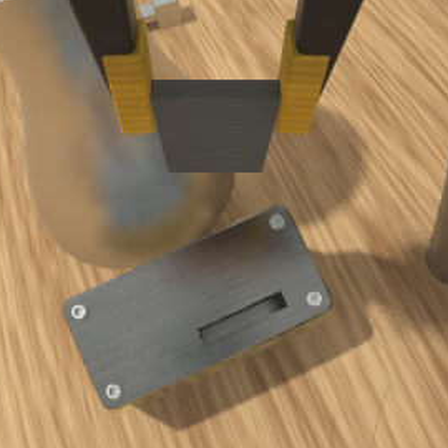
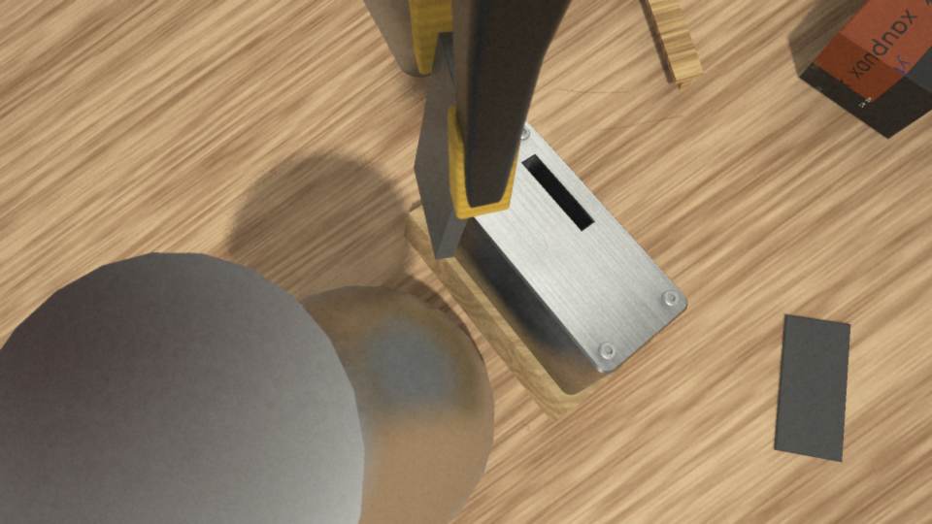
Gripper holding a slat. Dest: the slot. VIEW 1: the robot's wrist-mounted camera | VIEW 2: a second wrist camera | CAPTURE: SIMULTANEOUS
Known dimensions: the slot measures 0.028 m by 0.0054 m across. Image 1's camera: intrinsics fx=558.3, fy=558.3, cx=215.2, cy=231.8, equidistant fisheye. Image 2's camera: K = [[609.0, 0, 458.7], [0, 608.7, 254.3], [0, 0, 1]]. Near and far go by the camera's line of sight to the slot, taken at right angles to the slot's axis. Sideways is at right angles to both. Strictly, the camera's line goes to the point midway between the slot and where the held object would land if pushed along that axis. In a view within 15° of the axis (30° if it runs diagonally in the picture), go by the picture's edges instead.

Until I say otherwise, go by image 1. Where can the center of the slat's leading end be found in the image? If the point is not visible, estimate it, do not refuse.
(215, 165)
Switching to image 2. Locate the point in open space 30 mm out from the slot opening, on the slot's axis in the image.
(592, 135)
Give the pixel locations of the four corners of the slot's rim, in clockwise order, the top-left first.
(522, 162), (535, 155), (594, 221), (581, 230)
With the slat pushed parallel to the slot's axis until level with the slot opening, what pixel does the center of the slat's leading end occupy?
(426, 237)
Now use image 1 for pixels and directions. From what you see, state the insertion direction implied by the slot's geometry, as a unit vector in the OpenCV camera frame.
[0.00, 0.21, 0.98]
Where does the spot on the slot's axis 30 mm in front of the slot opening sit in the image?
(249, 310)
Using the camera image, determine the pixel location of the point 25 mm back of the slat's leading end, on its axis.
(215, 133)
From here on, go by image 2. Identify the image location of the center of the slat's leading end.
(432, 211)
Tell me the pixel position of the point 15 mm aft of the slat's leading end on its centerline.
(440, 182)
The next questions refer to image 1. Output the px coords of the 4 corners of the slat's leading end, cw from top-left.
(168, 157), (261, 157), (261, 172), (168, 172)
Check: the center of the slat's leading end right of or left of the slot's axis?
left
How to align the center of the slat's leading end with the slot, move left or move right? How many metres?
0.0087 m right
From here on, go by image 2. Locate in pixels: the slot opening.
(557, 191)
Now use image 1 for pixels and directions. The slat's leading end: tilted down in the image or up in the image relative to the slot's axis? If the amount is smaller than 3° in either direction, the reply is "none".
none
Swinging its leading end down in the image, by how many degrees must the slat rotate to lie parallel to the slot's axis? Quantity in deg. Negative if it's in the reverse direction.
+0.4
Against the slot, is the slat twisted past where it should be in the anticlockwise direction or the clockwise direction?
clockwise
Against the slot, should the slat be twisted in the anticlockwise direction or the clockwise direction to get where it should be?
anticlockwise
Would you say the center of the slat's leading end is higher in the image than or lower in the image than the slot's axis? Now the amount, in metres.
0.0434 m higher
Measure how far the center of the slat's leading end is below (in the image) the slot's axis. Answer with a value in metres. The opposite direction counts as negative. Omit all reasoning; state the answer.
-0.0434
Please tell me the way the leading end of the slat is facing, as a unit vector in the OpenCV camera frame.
[0.00, 0.20, 0.98]
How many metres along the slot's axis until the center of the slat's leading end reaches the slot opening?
0.0156 m
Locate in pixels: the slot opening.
(243, 317)
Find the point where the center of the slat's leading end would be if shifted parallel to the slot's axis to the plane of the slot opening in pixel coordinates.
(214, 181)
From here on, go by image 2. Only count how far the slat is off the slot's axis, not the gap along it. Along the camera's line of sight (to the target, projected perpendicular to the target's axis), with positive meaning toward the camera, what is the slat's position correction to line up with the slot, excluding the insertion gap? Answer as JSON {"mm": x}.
{"mm": -32.8}
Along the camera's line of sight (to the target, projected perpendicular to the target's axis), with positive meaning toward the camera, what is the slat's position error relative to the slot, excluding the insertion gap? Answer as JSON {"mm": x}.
{"mm": 32.8}
